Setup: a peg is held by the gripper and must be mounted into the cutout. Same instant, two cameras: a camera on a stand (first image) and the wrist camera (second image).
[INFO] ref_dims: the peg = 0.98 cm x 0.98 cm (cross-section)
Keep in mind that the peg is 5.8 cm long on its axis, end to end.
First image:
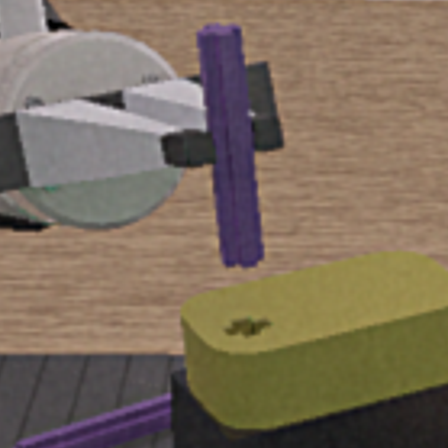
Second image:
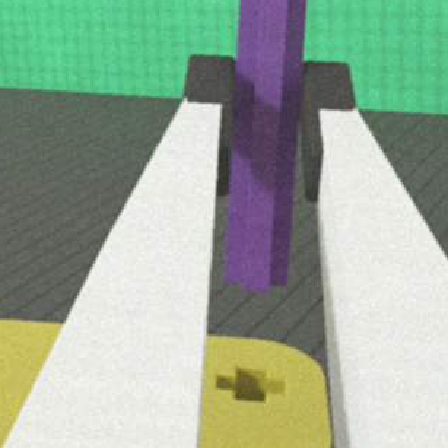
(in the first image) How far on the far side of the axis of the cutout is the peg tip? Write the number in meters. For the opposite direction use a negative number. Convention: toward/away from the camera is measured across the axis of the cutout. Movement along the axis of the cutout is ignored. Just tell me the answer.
0.000
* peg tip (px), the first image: [243, 262]
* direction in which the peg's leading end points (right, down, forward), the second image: [-0.04, 0.97, 0.23]
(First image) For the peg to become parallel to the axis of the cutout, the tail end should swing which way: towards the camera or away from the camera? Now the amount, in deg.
0°
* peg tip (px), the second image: [255, 281]
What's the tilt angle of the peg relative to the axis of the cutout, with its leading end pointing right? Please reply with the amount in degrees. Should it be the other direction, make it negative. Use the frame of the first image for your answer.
0
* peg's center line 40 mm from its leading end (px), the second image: [271, 26]
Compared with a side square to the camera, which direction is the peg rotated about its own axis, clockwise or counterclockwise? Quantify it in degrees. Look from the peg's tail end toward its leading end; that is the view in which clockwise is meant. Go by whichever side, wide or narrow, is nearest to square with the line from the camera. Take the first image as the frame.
Unclear from this view: probably between 0° and 37° counterclockwise. I'd look again from closer, or from another side.
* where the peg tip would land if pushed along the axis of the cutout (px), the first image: [250, 327]
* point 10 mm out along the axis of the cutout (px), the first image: [243, 288]
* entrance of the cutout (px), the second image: [251, 382]
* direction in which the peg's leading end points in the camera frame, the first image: [0.06, 0.92, 0.40]
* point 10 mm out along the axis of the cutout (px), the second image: [254, 324]
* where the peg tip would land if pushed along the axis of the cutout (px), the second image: [248, 380]
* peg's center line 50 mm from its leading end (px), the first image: [221, 60]
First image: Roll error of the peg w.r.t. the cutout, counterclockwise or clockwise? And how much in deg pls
counterclockwise, 2°
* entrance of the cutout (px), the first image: [247, 326]
